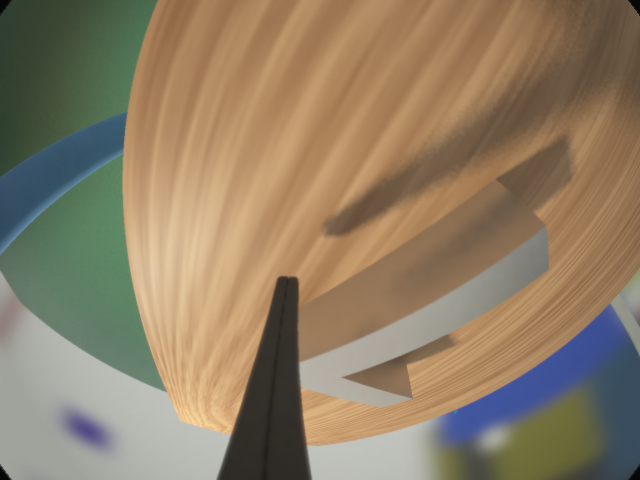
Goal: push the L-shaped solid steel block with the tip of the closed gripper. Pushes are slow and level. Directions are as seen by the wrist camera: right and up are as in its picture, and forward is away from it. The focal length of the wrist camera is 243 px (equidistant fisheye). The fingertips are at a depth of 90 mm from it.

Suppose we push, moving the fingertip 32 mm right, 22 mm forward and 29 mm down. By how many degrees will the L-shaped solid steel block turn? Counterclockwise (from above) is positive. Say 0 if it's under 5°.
0
